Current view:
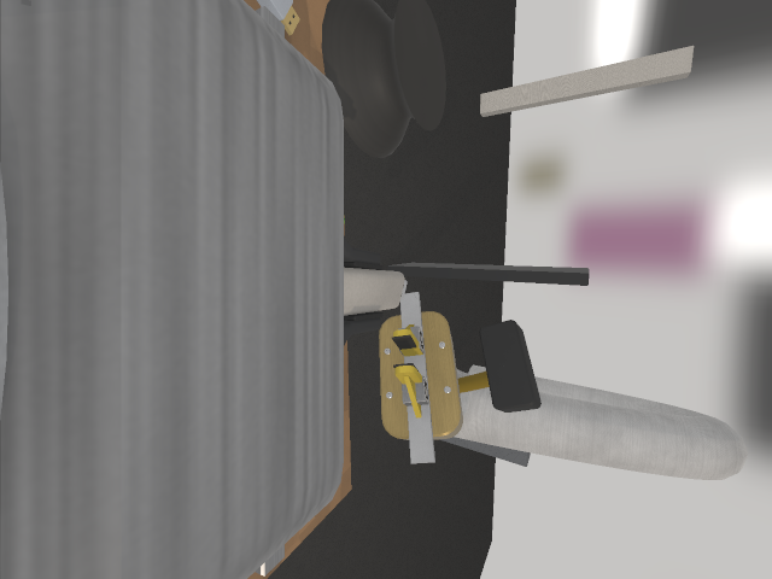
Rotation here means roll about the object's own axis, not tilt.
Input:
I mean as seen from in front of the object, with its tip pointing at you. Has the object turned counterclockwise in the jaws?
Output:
yes
